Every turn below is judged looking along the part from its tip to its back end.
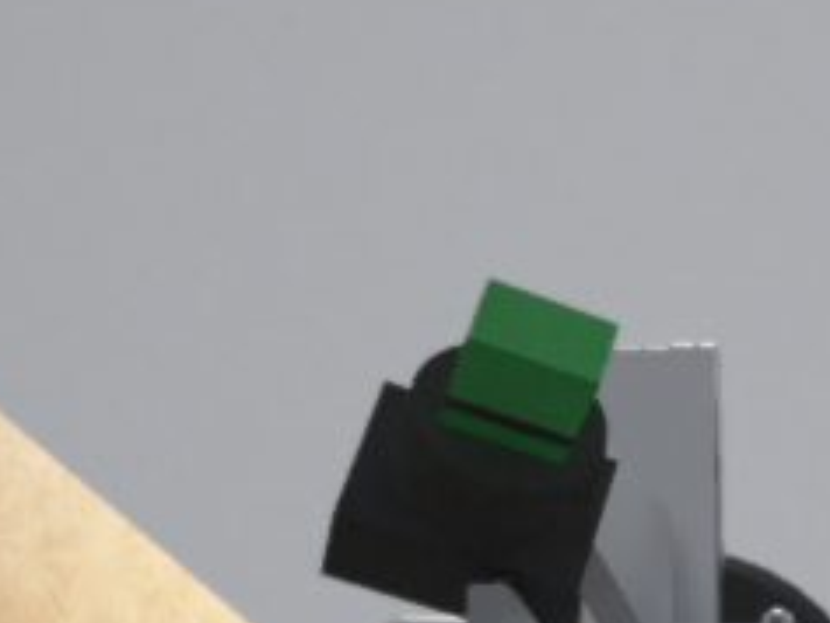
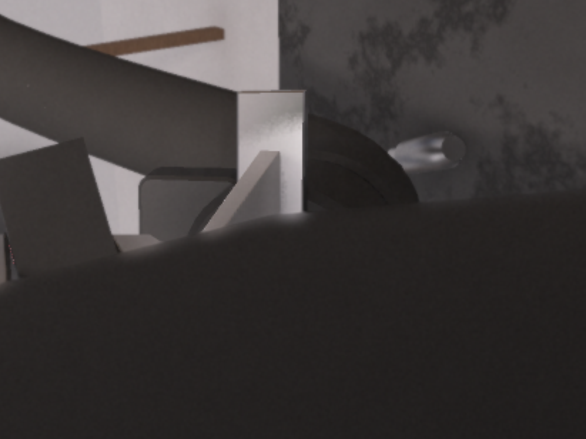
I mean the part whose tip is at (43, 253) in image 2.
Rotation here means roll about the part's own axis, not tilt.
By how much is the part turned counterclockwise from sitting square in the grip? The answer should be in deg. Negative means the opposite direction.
-15
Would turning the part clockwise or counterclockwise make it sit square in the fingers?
counterclockwise
